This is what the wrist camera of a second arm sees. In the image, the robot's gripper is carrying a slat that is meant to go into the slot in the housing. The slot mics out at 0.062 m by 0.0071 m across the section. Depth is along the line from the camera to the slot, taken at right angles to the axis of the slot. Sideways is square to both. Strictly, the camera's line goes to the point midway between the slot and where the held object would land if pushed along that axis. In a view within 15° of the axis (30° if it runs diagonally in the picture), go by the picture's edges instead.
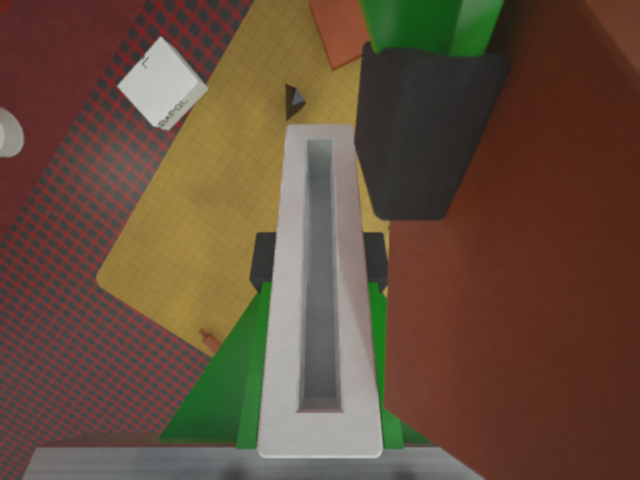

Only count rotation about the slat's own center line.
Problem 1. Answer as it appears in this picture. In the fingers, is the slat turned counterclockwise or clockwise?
clockwise
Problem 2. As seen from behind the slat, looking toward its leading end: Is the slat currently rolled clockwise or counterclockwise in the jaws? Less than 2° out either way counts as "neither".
clockwise
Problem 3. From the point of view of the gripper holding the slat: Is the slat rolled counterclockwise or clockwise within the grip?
clockwise
